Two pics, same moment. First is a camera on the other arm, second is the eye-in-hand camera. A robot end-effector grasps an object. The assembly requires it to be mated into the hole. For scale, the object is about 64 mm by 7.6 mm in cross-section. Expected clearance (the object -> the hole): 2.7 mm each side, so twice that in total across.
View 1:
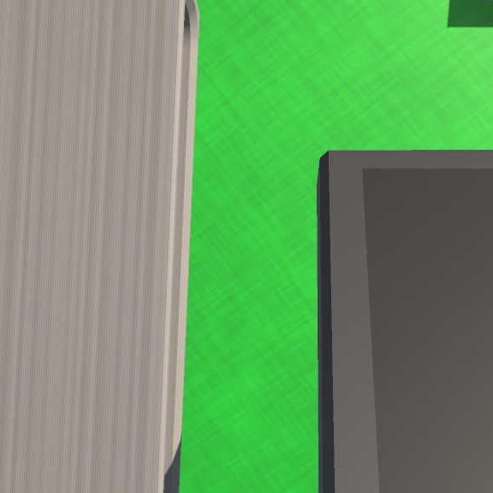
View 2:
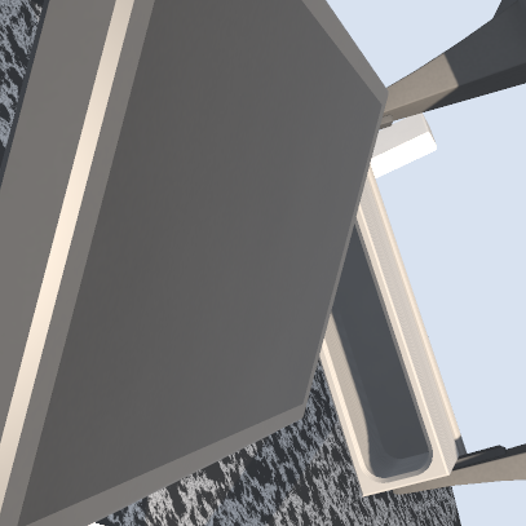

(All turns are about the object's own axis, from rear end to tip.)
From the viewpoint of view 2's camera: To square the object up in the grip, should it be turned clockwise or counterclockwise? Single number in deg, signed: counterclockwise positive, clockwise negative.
12.4
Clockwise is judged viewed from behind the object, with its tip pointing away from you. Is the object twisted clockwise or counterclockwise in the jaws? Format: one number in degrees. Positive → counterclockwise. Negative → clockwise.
-12.4
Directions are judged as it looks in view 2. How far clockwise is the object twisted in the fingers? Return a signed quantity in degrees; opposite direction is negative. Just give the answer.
12.4
